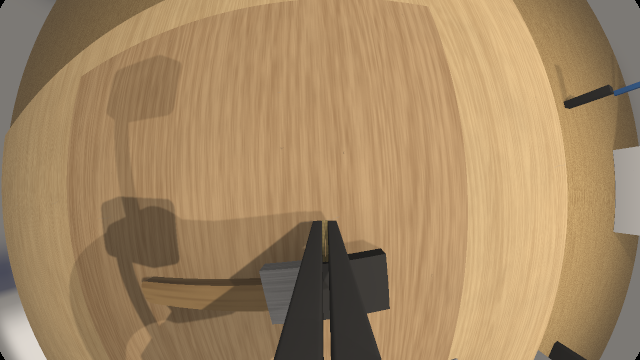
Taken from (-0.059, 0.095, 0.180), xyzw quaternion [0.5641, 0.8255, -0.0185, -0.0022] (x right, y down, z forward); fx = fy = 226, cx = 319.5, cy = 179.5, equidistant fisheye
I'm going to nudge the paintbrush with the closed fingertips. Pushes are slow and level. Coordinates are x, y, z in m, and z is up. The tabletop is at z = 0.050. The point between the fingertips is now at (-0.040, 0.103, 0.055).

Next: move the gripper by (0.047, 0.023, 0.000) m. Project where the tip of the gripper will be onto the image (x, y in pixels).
(331, 306)

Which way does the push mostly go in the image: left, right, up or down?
down

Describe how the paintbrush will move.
It slides, and turns clockwise by about 25° (seen from above).
